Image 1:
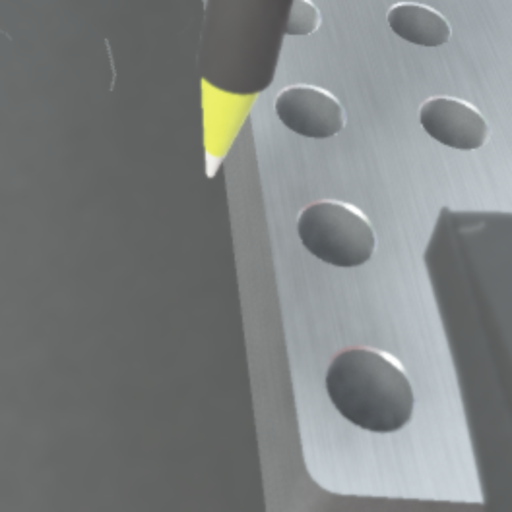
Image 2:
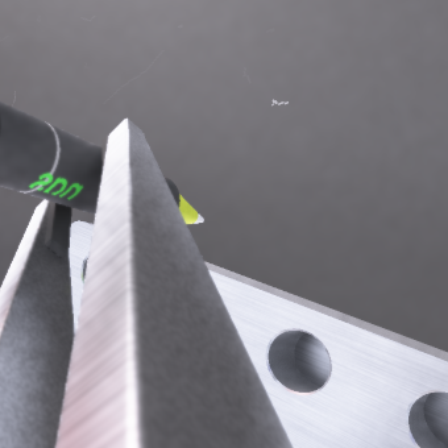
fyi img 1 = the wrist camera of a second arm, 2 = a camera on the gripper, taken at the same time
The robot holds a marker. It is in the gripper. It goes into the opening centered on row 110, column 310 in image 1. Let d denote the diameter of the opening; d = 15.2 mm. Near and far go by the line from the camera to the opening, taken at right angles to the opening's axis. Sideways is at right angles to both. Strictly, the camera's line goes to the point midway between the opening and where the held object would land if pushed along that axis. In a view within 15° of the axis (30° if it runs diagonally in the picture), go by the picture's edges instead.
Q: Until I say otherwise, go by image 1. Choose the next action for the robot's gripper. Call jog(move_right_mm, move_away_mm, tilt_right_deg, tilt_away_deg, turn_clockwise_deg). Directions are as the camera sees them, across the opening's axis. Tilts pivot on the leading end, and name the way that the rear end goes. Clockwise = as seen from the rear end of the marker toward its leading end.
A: jog(15.3, 37.8, 2, 0, 0)
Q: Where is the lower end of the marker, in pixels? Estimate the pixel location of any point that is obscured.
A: (210, 174)
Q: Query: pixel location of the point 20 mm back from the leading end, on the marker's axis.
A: (227, 99)
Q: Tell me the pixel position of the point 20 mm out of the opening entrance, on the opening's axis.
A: (332, 45)
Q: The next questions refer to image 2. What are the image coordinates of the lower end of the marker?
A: (201, 220)
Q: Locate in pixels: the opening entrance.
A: (297, 361)
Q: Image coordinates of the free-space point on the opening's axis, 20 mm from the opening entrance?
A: (270, 364)
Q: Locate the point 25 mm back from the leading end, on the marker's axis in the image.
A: (159, 204)
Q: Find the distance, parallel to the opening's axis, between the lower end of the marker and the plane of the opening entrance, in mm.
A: 12 mm
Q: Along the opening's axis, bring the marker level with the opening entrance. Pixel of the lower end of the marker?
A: (219, 225)
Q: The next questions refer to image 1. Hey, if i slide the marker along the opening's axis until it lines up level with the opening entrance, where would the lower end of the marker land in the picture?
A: (199, 213)
